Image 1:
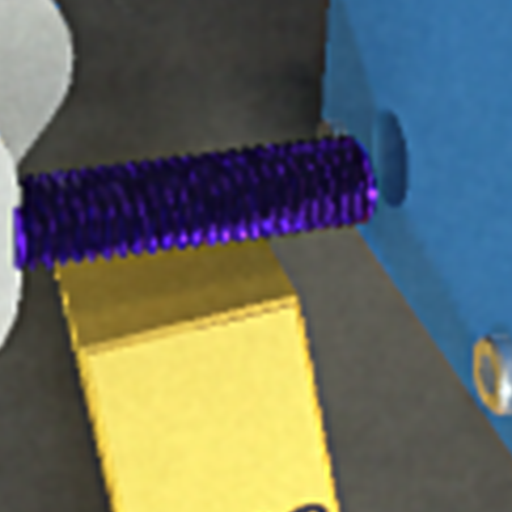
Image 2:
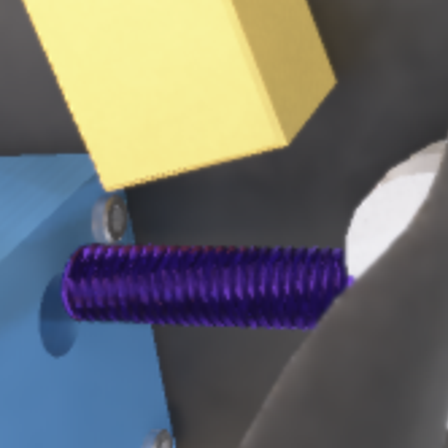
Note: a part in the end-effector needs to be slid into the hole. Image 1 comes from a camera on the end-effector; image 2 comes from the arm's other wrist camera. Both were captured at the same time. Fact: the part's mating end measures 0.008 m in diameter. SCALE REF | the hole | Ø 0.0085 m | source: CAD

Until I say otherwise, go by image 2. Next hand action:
Tilt the part's rear end 2.7° toward the top of the picture and 6.8° further from the camera, pivoting on its tip. Shift the part 3 mm toward the bottom of the picture. Then push it straight in.
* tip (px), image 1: (356, 178)
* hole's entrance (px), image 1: (389, 157)
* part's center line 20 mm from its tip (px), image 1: (136, 207)
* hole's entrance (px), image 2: (61, 314)
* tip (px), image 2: (83, 282)
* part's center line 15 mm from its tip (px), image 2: (215, 285)
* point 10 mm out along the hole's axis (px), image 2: (154, 311)
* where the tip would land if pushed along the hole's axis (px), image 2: (63, 282)
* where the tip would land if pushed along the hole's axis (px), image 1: (380, 177)
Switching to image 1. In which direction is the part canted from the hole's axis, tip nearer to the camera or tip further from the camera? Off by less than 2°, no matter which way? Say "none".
further
